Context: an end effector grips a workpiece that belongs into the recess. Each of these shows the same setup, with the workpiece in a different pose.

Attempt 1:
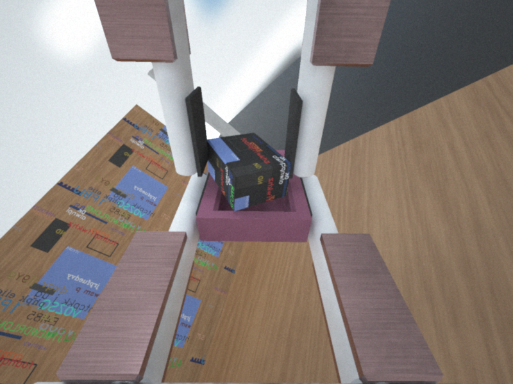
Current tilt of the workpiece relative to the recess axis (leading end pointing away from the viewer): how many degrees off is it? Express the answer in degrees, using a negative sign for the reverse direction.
1
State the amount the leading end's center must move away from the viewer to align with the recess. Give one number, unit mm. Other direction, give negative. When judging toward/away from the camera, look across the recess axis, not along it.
3.9
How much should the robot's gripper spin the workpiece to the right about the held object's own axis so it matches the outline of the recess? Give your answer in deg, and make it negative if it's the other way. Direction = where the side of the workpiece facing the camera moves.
-28
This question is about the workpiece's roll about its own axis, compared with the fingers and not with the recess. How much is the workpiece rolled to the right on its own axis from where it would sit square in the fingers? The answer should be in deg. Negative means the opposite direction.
28
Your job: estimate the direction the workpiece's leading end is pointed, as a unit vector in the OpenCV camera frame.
[-0.08, 0.80, 0.59]

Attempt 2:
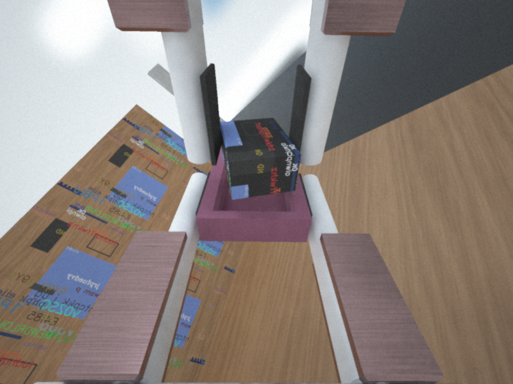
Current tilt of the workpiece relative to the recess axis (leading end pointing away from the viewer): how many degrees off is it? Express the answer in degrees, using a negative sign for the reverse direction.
3
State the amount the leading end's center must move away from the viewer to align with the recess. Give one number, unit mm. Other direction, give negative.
8.1
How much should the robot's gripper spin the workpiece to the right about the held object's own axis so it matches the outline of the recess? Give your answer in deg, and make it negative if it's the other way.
-13
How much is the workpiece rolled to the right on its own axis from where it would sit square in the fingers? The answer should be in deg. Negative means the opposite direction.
13
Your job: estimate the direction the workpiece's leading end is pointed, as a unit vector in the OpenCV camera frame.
[-0.02, 0.78, 0.63]
